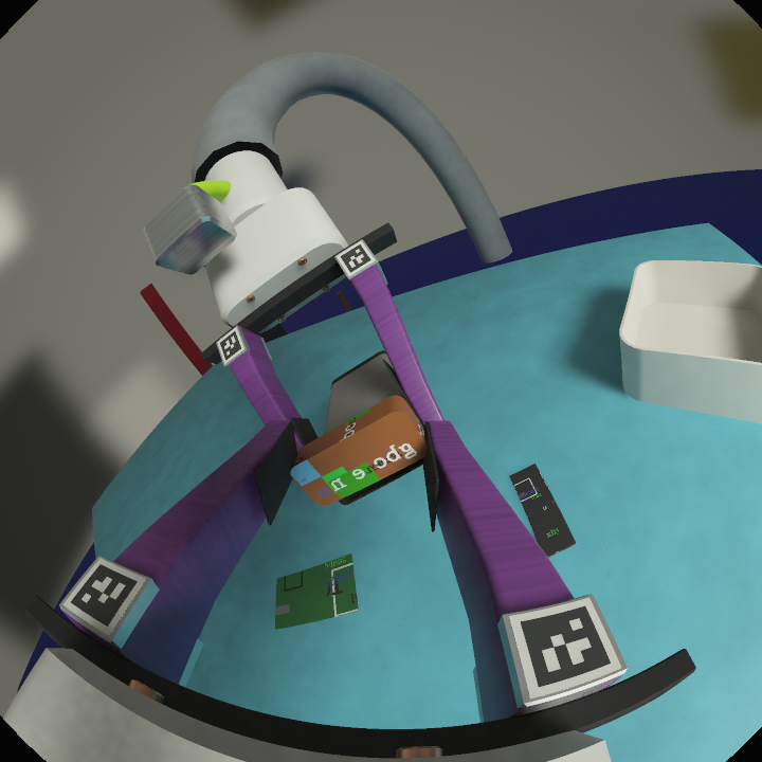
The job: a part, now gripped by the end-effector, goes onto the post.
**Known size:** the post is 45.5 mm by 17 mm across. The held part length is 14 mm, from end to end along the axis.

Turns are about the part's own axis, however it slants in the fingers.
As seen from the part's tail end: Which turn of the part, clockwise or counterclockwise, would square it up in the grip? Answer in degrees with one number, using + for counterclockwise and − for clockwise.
-31
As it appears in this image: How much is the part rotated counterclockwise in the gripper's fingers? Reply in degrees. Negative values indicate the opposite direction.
31
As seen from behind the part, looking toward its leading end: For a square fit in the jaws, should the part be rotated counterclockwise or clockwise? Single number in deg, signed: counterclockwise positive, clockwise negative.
-31
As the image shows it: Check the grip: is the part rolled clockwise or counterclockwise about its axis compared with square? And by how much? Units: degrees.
Counterclockwise, 31 degrees
